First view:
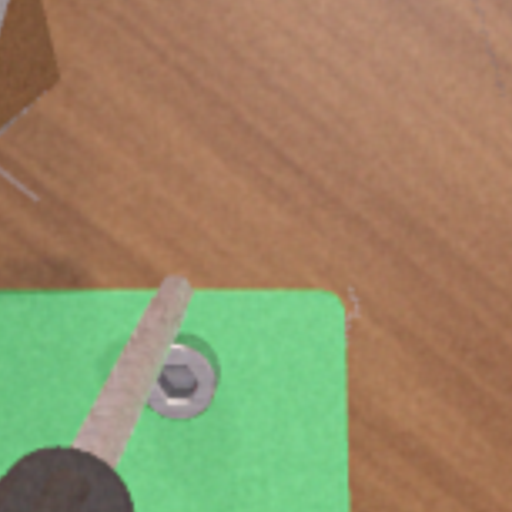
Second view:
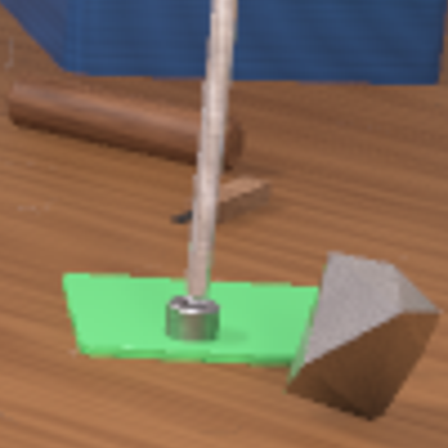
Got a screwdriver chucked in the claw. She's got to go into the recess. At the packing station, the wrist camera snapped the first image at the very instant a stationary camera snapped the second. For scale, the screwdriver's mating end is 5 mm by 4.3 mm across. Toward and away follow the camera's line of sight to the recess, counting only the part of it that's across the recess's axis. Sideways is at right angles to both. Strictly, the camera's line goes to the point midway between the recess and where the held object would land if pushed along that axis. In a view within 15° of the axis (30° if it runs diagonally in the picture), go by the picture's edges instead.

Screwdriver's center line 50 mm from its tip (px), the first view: (118, 406)
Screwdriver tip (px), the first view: (176, 291)
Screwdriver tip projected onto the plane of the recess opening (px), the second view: (193, 324)
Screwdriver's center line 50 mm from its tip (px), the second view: (220, 57)
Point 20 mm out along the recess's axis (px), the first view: (157, 429)
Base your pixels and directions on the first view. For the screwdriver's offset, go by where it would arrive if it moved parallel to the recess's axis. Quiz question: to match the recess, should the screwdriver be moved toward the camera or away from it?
Away from it
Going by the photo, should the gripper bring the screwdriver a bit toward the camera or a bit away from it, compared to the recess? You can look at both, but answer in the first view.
A bit away from the camera, 14.2 mm.
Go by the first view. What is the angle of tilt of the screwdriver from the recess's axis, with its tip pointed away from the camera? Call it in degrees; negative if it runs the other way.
0
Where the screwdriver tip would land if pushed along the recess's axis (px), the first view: (182, 279)
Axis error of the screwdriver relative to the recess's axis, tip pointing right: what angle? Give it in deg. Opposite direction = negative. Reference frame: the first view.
0
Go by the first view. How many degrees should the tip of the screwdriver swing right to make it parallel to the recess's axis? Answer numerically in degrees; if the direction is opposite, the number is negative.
0
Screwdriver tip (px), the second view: (196, 294)
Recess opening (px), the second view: (194, 303)
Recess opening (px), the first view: (176, 383)
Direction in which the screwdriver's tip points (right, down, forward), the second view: [-0.09, 0.96, 0.27]
